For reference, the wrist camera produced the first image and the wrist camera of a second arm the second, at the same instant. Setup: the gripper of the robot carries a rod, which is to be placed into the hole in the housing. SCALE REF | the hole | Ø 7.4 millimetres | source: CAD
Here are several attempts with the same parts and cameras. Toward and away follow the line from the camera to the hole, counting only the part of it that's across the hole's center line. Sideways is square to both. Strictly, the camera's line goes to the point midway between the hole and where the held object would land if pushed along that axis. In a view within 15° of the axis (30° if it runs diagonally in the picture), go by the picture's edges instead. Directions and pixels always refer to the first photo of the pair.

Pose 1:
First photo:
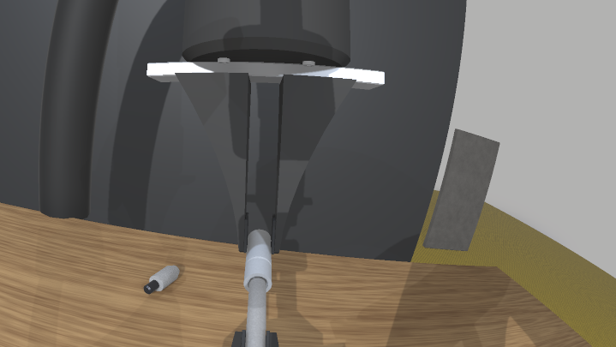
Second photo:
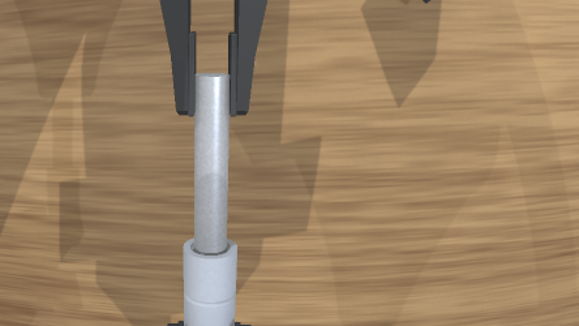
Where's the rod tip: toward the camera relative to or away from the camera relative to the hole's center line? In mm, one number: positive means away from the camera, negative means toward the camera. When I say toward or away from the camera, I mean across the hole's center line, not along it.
0.0
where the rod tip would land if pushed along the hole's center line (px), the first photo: (257, 284)

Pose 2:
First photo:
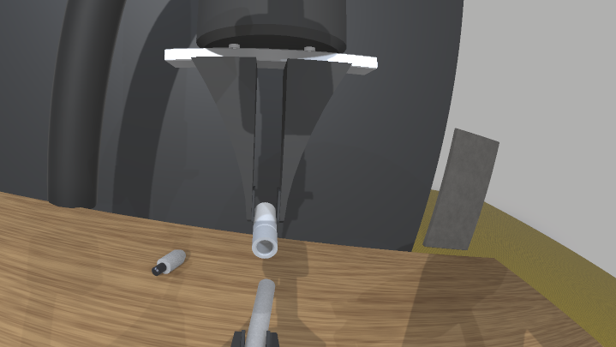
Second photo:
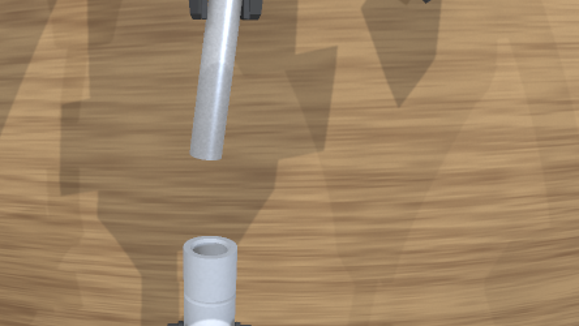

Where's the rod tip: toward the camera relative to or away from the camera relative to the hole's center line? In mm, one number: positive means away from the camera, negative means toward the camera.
6.2
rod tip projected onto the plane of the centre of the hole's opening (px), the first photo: (266, 259)

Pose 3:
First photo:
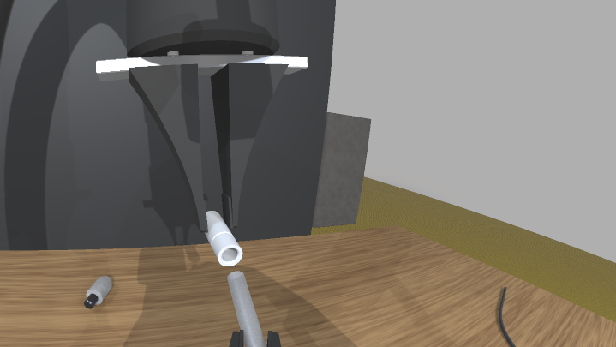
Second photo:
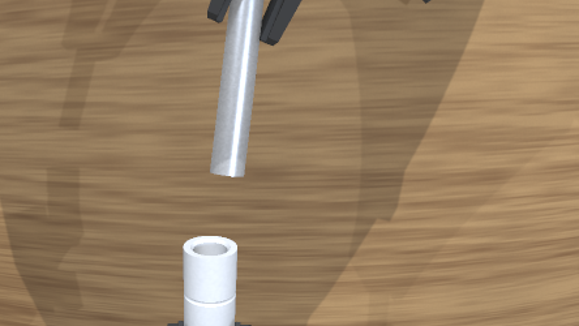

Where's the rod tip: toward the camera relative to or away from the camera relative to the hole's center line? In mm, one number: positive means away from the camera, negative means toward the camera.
-2.6
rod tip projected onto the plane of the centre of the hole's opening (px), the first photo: (223, 254)
